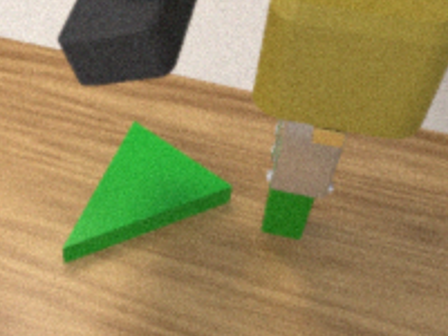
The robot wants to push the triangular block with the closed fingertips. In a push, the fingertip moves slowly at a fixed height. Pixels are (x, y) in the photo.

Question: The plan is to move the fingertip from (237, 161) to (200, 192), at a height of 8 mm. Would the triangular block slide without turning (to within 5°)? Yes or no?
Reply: No
